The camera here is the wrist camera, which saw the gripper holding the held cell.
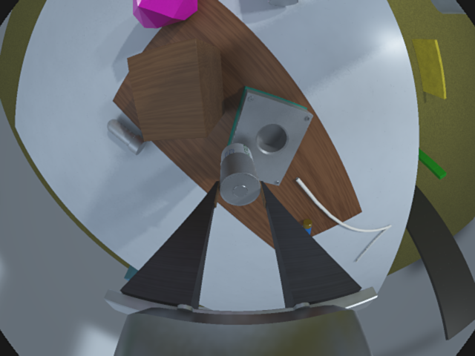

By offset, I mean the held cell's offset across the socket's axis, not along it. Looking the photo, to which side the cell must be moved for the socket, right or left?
Right
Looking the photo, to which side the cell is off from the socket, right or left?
Left
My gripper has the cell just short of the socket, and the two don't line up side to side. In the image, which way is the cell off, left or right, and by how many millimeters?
Left, 42.4 mm
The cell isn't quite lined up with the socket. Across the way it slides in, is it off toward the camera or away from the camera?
away
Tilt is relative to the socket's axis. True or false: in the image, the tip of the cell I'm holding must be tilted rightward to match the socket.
True
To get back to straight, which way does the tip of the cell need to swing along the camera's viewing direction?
Toward the camera
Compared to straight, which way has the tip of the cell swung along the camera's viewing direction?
Away from the camera
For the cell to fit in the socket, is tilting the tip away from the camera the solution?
No
